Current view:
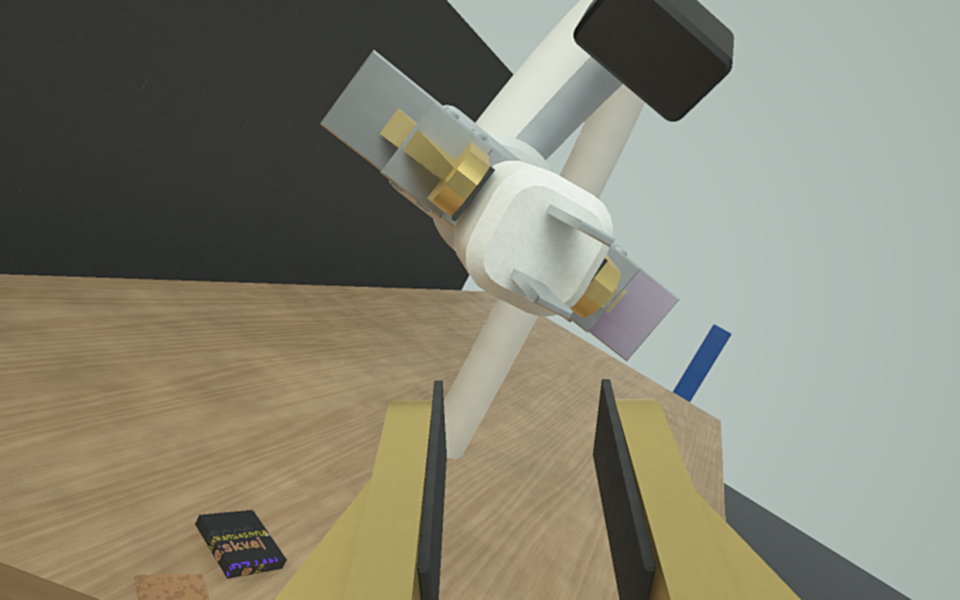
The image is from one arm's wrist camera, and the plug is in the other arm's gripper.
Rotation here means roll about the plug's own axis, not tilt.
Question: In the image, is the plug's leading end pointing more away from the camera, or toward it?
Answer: Toward
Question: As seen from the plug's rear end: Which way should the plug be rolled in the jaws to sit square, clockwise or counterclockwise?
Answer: Counterclockwise
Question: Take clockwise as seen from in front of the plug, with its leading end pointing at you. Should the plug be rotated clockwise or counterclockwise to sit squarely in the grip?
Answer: Clockwise
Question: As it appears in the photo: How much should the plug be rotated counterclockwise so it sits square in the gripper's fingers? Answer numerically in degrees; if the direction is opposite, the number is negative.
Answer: -9.7
